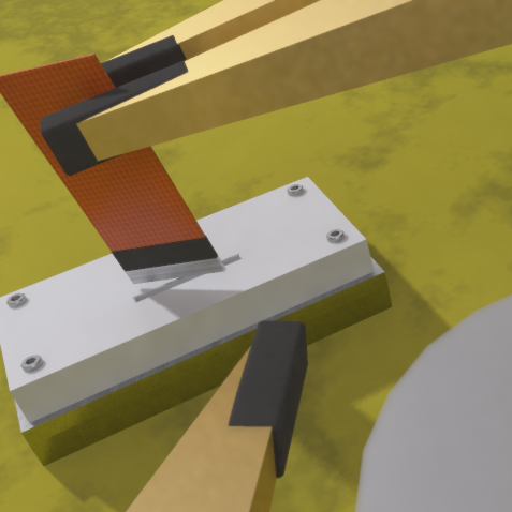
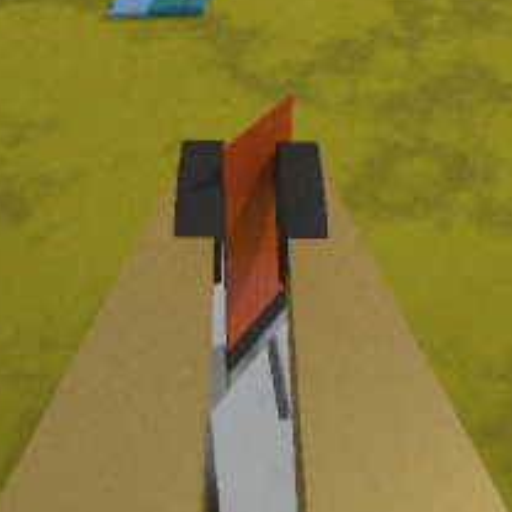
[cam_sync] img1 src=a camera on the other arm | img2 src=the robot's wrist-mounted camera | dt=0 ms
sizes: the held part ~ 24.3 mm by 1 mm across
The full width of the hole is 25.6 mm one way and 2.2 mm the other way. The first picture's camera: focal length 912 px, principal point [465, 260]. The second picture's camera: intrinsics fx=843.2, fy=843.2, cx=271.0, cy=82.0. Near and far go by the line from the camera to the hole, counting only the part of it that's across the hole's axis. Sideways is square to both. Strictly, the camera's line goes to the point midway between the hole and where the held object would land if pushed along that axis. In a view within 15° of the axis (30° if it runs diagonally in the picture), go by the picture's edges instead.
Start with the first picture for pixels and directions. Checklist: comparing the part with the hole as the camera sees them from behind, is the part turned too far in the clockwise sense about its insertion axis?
Yes
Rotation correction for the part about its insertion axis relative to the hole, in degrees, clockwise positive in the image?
-38.5
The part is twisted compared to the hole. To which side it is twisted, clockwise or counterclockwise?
Clockwise
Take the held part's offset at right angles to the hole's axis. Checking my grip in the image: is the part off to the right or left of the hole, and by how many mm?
Left, 2 mm
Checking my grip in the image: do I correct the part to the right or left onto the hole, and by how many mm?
Right, 2 mm
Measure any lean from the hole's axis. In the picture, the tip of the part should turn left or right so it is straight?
left
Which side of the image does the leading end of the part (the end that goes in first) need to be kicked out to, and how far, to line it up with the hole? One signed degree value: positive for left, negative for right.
8.9°
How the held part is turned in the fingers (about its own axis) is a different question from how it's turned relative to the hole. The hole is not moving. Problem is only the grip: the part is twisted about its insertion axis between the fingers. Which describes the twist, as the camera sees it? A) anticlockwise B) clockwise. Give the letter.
B
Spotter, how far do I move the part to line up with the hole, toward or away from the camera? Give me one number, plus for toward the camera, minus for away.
-3 mm
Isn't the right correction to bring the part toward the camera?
No
